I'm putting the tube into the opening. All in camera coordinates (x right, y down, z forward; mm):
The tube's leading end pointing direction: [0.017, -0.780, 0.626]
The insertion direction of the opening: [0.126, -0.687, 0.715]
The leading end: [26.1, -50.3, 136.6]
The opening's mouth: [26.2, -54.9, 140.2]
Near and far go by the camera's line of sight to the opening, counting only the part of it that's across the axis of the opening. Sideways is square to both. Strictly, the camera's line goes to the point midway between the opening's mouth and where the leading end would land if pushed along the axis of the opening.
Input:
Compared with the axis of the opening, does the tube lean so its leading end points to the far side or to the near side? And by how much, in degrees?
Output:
Near side, 8°
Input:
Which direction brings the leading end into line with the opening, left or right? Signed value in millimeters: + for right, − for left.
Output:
-0.5
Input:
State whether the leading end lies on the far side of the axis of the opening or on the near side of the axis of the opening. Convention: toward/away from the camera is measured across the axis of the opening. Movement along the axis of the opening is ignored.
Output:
Far side
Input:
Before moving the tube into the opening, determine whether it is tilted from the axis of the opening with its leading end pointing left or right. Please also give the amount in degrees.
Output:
Left, 5°
